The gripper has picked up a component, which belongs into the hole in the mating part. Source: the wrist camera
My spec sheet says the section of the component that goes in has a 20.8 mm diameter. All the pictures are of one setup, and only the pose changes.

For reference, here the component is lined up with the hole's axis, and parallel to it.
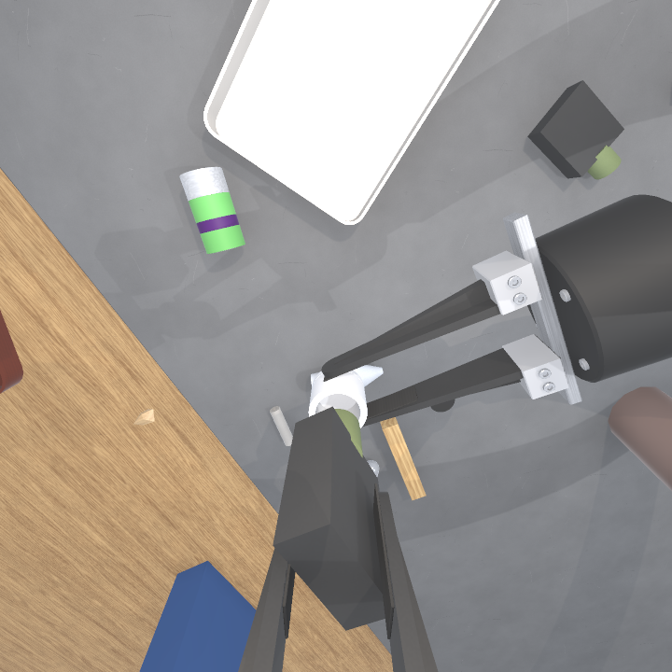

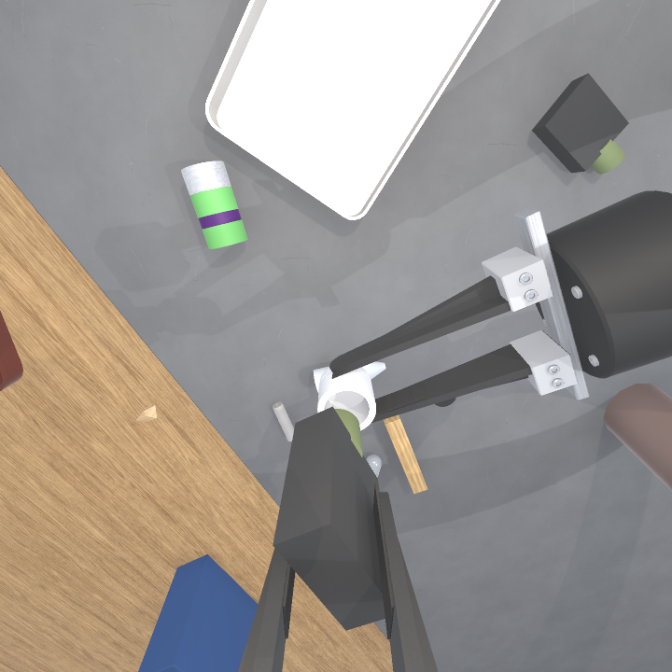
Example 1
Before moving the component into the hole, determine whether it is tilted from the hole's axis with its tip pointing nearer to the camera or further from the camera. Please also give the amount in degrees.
further, 1°

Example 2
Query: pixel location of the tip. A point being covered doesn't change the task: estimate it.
(338, 426)

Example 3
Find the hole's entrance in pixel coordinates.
(346, 409)

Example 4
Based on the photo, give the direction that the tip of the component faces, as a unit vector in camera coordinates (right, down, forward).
[0.00, -0.38, 0.93]

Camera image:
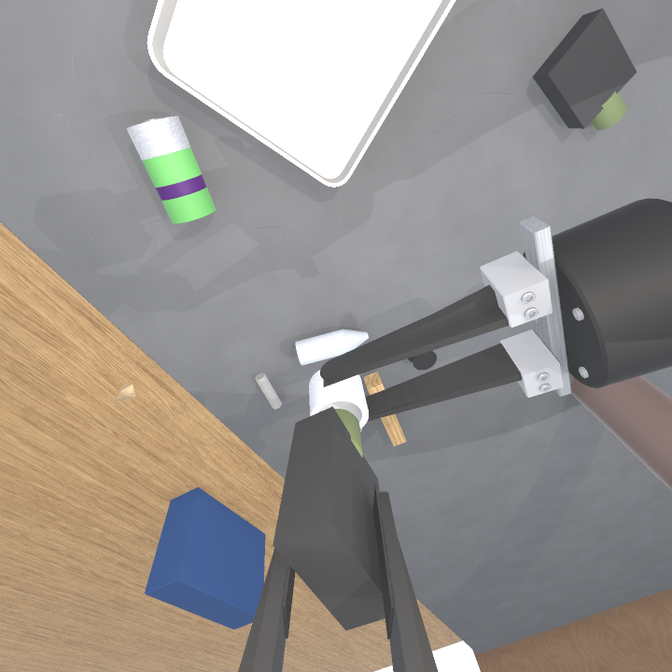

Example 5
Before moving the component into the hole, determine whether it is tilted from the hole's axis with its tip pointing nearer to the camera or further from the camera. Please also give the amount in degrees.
further, 13°

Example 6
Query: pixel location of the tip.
(338, 426)

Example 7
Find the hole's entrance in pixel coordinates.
(339, 417)

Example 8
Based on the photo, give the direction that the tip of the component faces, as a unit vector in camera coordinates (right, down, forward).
[0.00, -0.38, 0.93]

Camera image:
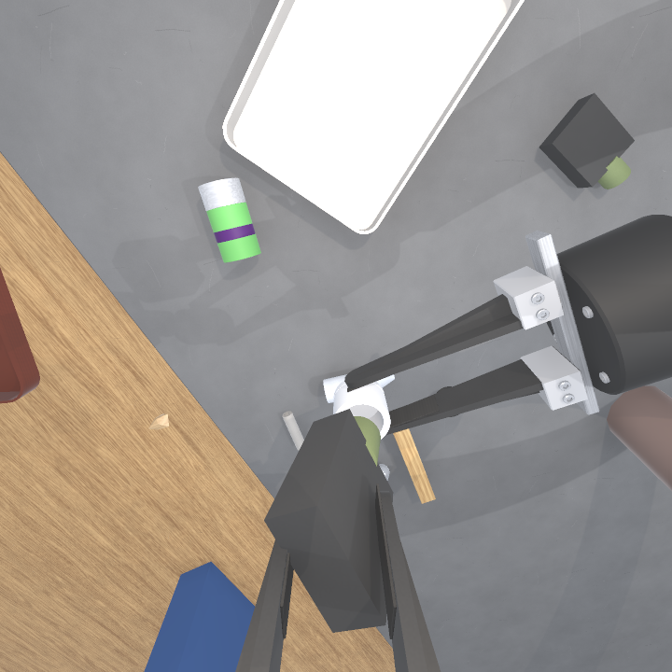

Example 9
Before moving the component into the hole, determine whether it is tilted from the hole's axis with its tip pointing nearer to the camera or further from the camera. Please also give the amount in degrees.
further, 7°

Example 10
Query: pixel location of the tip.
(359, 434)

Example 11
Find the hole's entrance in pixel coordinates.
(361, 422)

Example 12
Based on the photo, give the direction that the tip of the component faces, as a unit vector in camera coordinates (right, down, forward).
[0.20, -0.28, 0.94]

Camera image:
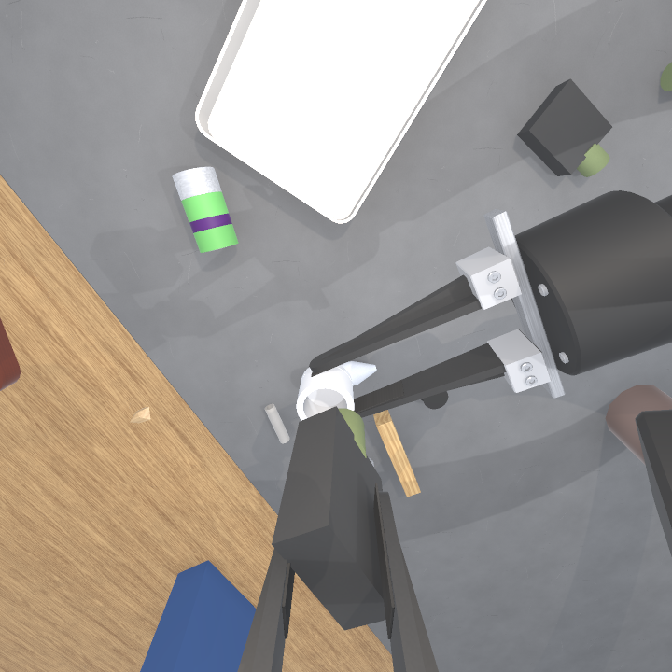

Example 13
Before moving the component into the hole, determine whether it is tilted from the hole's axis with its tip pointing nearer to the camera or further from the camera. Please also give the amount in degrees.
nearer, 1°

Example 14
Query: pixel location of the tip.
(342, 425)

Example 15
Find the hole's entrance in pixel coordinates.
(325, 407)

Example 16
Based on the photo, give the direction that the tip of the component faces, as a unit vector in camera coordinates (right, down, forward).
[0.04, -0.39, 0.92]

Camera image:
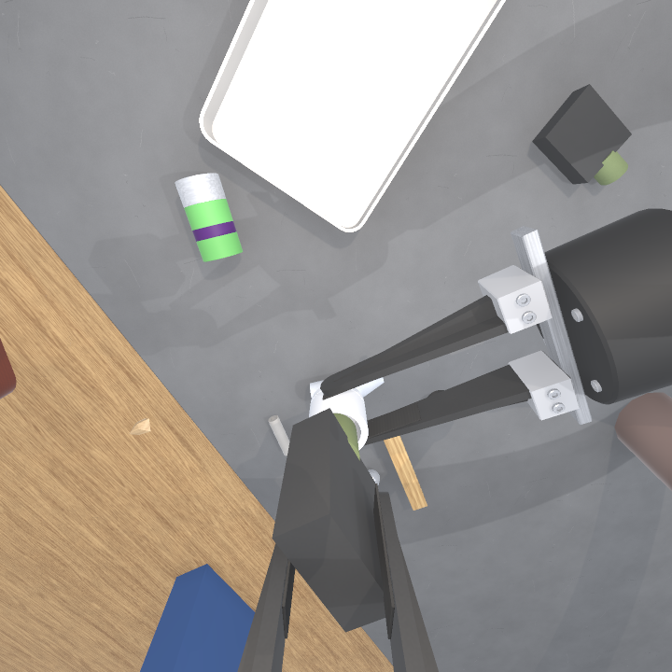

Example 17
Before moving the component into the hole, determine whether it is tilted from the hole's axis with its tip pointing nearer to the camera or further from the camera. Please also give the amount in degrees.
further, 4°

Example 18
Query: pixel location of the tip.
(334, 430)

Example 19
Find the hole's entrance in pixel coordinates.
(337, 433)

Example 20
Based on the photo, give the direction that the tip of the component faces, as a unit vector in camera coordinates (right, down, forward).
[-0.02, -0.32, 0.95]

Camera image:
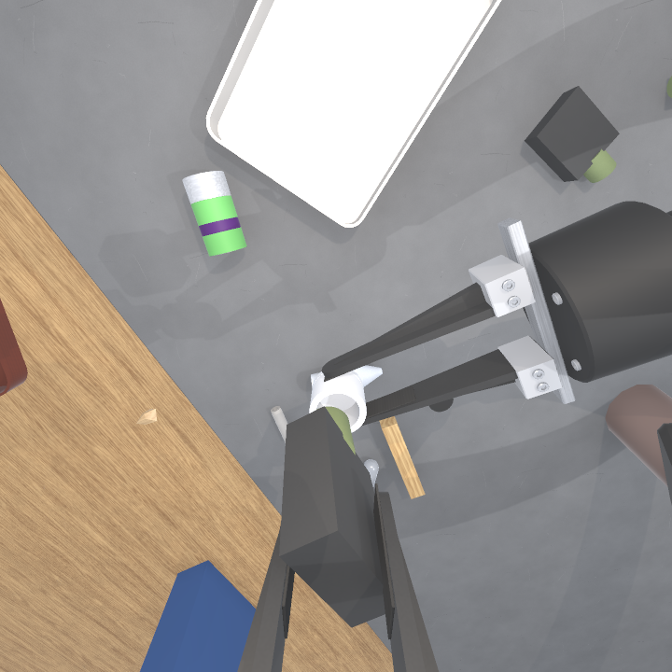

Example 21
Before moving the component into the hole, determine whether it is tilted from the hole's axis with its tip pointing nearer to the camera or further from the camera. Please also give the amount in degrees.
nearer, 2°

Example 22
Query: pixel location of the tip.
(327, 423)

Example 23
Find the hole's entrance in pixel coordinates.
(337, 412)

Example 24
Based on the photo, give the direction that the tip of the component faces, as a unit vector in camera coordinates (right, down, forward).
[-0.10, -0.41, 0.91]

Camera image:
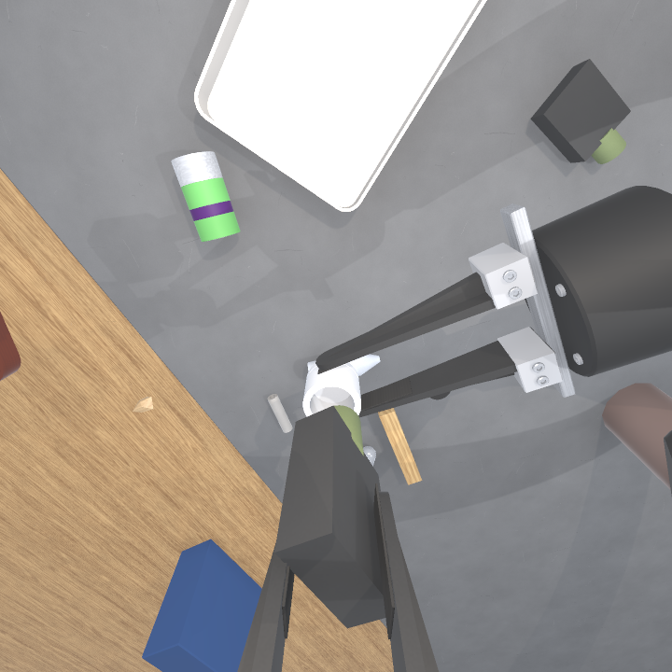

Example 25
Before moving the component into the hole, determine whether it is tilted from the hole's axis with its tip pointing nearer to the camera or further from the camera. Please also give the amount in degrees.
0°

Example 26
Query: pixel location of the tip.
(338, 422)

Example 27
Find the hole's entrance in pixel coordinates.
(332, 405)

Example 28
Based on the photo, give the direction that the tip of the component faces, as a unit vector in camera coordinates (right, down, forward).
[0.00, -0.43, 0.90]
